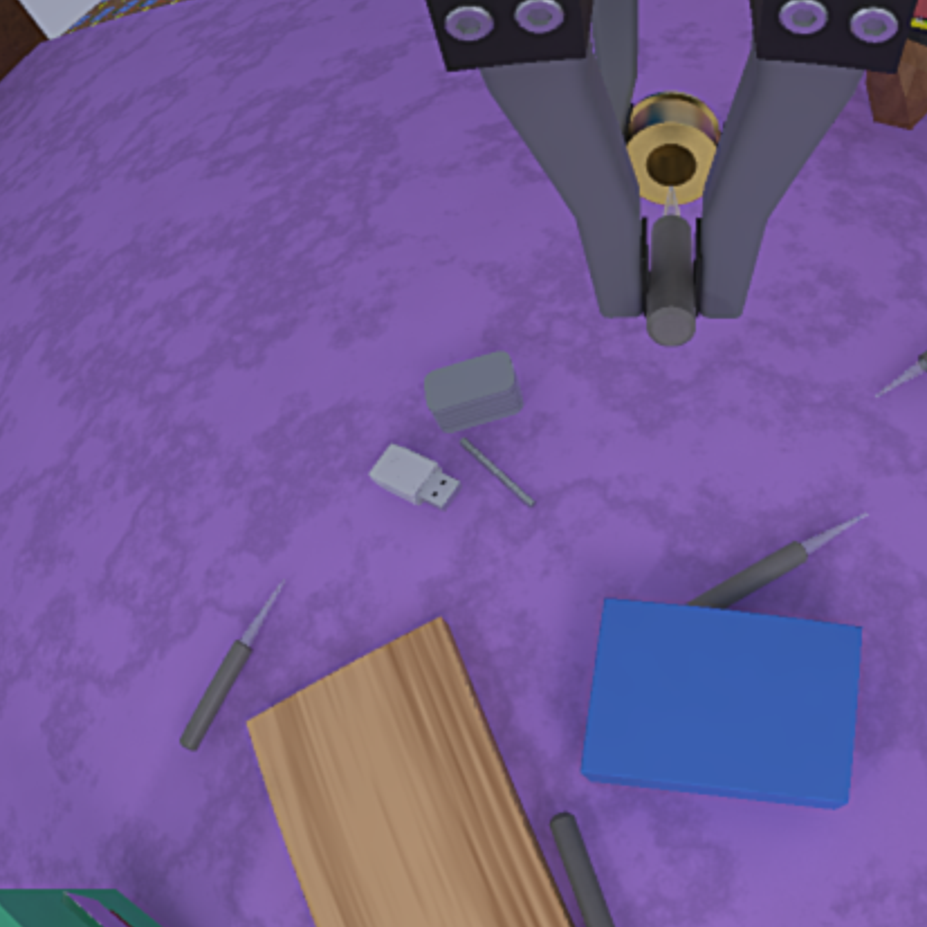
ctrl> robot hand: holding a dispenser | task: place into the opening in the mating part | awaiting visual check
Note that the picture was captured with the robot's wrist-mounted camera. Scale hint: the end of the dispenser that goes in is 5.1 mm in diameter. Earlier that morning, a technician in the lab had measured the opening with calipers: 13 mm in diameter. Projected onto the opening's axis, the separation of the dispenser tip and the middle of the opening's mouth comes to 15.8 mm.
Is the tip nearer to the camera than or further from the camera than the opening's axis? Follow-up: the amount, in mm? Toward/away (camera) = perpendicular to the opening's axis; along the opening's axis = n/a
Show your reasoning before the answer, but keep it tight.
Tip at (671, 188), opening at (671, 165)
Gap along the axis ≈ 15.8 mm
Pushed straight in, it lands at (671, 169)
Its miss has a component of 4.4 px further from the camera
Scale that way ≈ 3.33 px/mm
Offset = 4.4 / 3.33 = 1.3 mm
Answer: 1.3 mm further
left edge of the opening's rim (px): (645, 165)
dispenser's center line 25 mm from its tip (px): (671, 223)
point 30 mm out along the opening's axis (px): (671, 202)
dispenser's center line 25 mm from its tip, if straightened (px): (671, 223)
